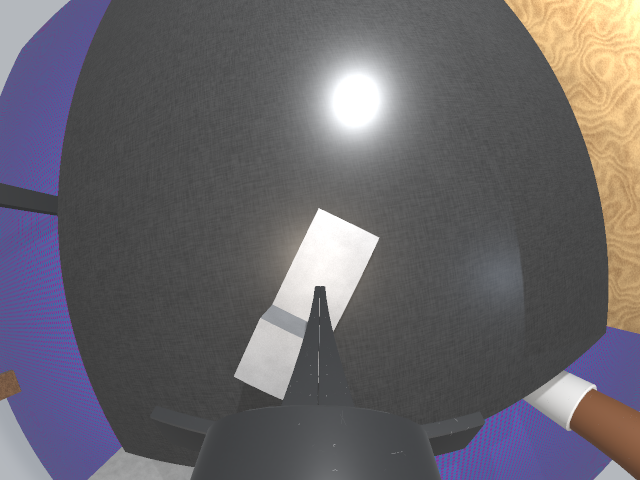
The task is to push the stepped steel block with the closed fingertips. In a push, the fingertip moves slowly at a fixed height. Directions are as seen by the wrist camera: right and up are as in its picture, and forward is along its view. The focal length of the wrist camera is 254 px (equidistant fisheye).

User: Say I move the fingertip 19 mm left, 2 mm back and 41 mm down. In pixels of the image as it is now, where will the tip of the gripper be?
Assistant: (293, 343)

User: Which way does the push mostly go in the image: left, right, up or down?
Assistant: down

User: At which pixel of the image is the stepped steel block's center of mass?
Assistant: (299, 327)

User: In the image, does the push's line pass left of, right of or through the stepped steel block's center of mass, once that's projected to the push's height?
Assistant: Through it

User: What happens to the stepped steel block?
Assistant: It slides along with almost no turn.

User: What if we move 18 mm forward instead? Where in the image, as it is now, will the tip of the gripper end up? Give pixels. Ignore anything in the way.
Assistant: (320, 283)

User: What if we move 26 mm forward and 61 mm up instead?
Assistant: (320, 204)

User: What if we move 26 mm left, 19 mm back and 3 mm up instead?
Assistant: (278, 288)

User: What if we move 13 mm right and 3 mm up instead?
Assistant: (339, 283)

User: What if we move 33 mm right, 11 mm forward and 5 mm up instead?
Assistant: (364, 278)

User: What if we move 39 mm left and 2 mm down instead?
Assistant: (264, 290)

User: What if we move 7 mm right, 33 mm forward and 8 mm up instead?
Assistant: (328, 270)
